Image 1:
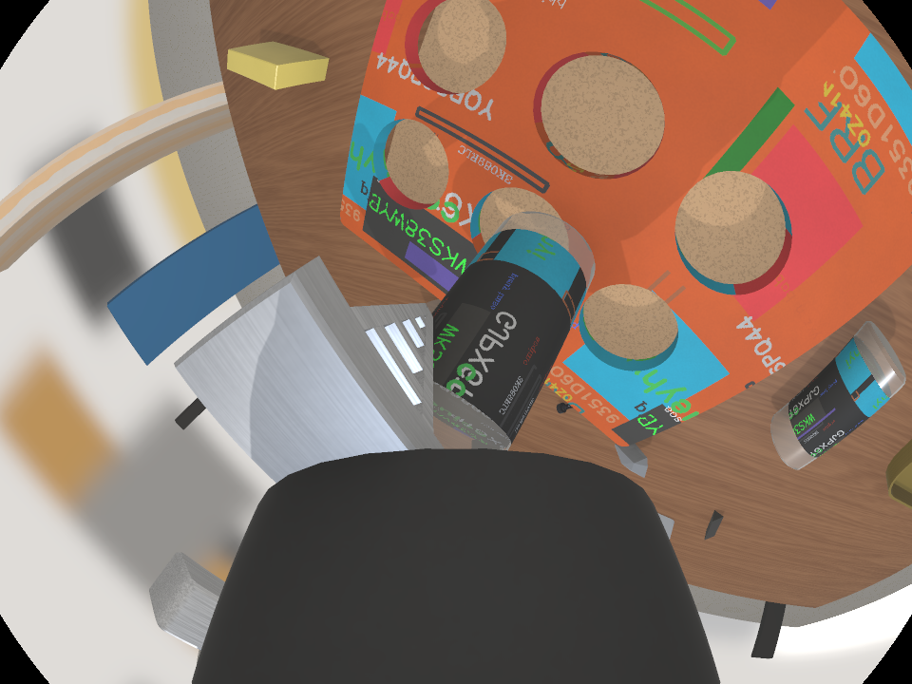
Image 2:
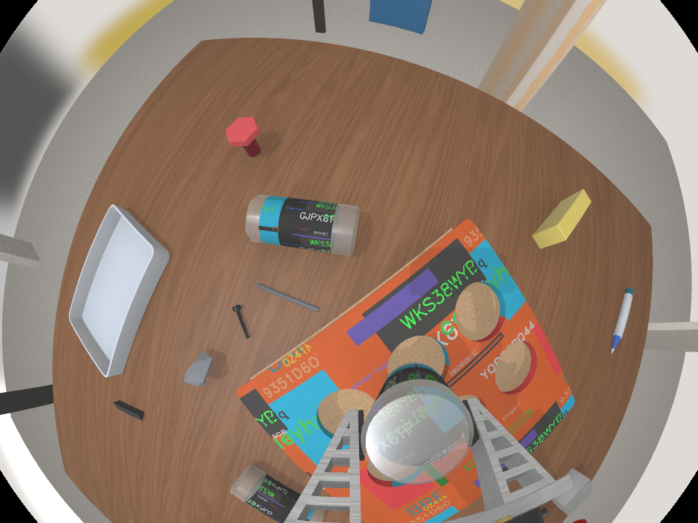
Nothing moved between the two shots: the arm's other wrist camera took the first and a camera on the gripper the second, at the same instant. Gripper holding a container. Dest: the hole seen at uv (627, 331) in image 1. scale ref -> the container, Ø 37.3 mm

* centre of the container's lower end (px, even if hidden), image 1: [546, 252]
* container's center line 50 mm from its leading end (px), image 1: [477, 365]
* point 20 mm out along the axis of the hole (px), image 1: [618, 364]
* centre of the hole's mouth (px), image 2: [348, 417]
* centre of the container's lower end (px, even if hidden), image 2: [413, 390]
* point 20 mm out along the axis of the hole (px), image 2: [348, 431]
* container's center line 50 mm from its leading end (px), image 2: [415, 413]
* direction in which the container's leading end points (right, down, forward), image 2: [0.22, 0.29, 0.93]
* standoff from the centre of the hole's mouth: 7.1 mm
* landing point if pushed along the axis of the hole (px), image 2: [410, 387]
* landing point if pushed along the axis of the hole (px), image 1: [552, 245]

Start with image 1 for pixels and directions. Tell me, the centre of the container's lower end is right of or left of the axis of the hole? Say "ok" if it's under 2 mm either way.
left

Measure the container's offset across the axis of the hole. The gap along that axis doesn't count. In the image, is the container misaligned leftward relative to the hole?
Yes

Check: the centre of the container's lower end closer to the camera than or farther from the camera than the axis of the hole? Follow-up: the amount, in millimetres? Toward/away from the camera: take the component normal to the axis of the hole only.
closer, 19.8 mm

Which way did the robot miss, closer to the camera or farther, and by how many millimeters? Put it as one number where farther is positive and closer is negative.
-19.8 mm

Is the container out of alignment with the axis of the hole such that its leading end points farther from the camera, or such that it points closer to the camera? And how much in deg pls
closer, 15°

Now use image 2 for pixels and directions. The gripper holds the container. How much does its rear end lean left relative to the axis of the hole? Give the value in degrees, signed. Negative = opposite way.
10
